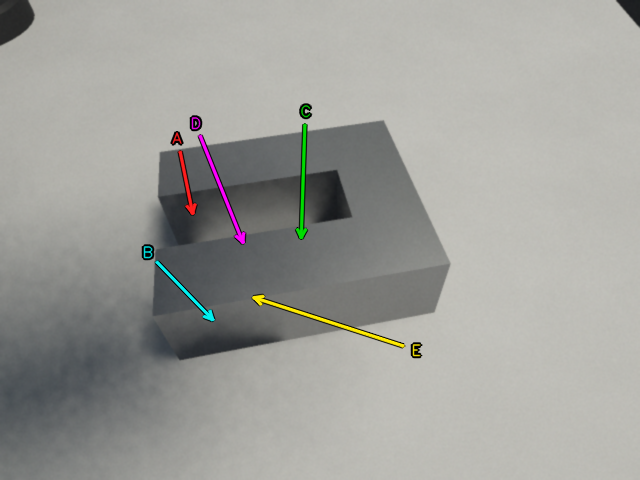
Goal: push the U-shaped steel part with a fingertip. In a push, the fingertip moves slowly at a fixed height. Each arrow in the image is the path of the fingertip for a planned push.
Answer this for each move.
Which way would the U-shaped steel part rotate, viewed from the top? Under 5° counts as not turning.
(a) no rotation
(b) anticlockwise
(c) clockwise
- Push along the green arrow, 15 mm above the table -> a
